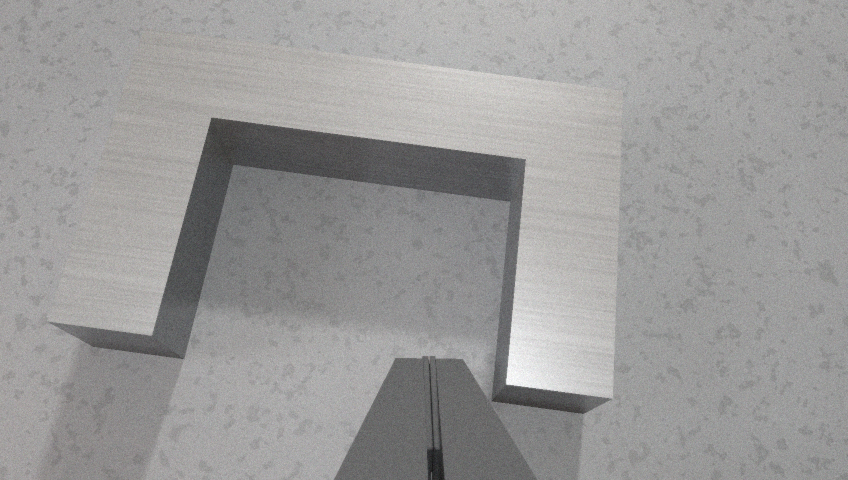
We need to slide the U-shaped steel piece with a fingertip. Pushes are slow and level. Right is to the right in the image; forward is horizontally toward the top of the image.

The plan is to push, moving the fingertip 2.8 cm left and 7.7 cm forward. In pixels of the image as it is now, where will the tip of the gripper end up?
(318, 70)

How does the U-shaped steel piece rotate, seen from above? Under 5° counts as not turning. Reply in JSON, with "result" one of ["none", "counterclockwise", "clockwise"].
{"result": "none"}
